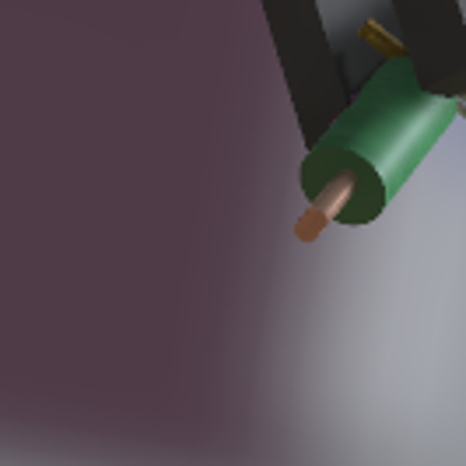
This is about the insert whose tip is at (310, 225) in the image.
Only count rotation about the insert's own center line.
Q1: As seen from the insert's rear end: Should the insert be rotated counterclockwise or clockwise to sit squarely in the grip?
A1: counterclockwise
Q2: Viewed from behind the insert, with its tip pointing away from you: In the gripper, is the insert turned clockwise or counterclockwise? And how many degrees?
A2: 18° clockwise
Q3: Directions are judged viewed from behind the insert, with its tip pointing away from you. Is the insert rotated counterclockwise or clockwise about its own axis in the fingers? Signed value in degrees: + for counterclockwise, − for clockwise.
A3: -18
